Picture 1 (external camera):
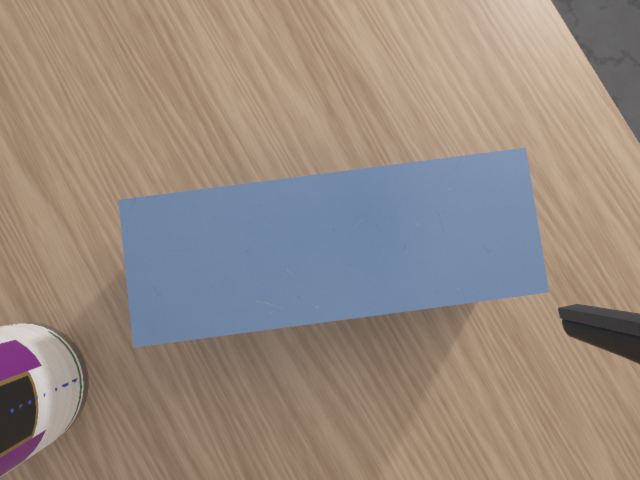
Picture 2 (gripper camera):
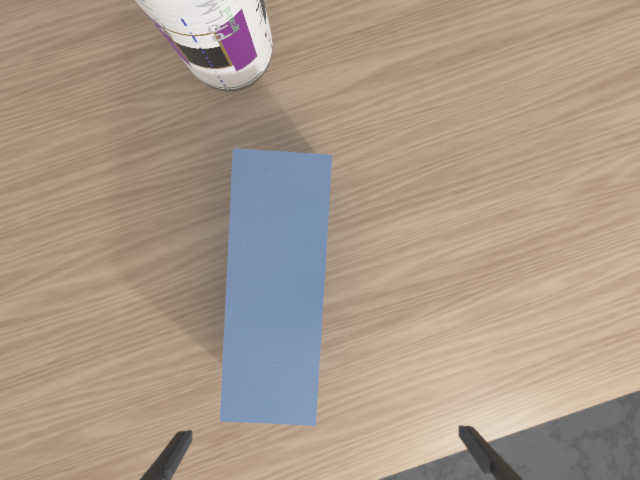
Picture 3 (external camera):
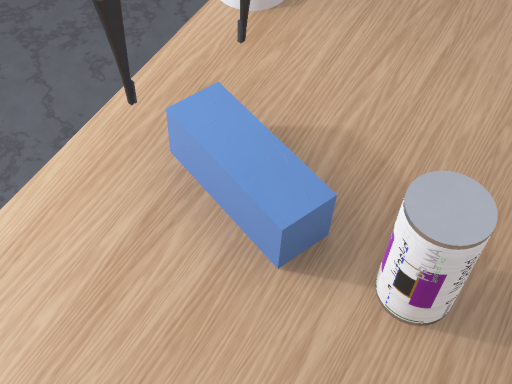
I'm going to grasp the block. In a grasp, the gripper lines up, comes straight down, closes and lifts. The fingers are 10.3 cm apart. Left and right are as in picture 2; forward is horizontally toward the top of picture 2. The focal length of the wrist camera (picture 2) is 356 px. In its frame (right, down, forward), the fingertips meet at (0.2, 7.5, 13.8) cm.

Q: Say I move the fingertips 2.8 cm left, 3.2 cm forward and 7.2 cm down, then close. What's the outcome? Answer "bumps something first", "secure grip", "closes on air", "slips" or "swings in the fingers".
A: closes on air
